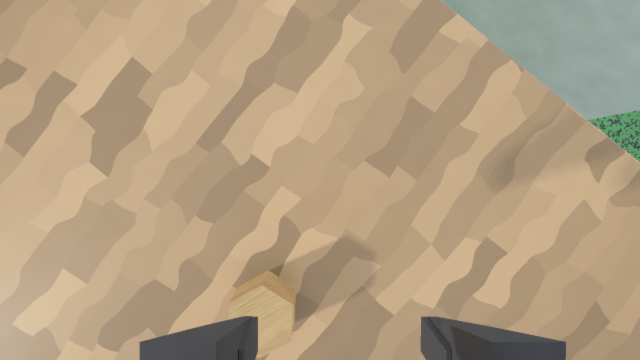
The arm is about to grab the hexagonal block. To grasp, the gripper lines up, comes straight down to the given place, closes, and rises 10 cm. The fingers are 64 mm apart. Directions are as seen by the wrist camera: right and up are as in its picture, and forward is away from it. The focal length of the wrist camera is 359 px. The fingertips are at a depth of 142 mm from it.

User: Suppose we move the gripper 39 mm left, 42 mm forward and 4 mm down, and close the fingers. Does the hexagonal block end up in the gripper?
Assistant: No

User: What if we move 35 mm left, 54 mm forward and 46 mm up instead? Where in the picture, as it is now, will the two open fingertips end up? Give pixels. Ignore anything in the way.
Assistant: (210, 206) and (328, 207)

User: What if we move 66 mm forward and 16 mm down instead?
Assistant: (277, 312) and (388, 312)
